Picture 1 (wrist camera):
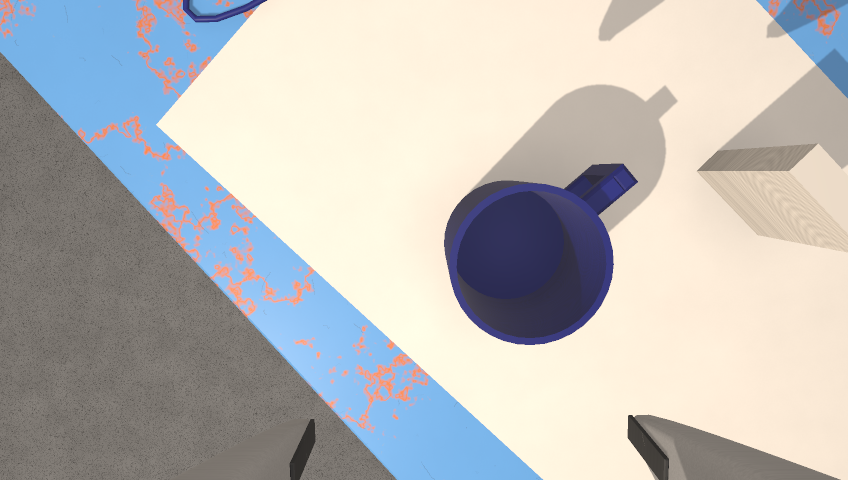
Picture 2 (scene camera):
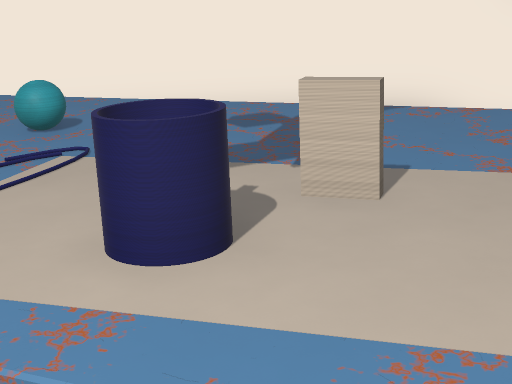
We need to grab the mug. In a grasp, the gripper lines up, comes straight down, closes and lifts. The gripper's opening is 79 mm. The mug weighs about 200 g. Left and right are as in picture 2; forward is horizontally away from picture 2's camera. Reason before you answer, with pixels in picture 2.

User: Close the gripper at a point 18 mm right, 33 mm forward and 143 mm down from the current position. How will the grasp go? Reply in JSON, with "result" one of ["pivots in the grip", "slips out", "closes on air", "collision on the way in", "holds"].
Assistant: Open fingertips: (81, 157) and (210, 139)
Their height above the table: 59 mm
Way in: a finger hits the mug at (211, 101).
Answer: {"result": "collision on the way in"}
